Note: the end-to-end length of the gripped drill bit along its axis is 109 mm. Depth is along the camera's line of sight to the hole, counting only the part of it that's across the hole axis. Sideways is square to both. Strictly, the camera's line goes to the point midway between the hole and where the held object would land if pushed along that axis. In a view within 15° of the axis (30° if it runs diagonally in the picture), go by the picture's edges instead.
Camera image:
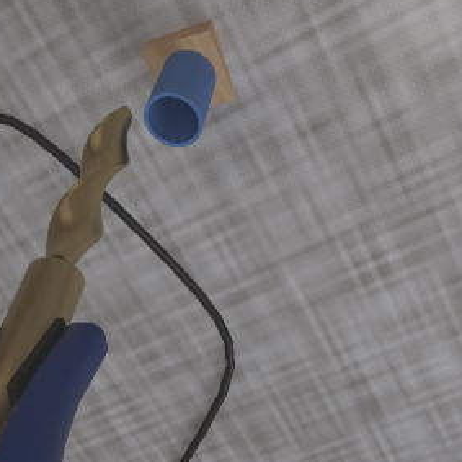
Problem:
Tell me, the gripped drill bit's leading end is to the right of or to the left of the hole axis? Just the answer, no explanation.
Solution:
Left
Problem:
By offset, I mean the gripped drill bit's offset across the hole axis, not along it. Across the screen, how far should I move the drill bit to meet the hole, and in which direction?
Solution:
12 mm to the right
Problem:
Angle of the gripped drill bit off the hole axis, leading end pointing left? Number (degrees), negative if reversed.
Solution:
2
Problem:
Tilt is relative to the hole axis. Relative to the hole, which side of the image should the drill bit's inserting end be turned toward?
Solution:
Right
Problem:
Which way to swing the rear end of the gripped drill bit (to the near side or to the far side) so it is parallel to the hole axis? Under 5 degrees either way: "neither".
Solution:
neither
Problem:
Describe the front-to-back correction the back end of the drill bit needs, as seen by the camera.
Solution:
Leaning toward the camera
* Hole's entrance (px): x=173, y=120
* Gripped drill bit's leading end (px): x=120, y=123
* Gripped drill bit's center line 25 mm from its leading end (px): x=98, y=177
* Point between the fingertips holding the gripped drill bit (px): x=31, y=335
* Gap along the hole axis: 11 mm
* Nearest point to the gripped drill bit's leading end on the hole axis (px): x=166, y=139
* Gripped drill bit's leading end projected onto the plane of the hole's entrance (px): x=129, y=104
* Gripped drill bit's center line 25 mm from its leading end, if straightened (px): x=96, y=172
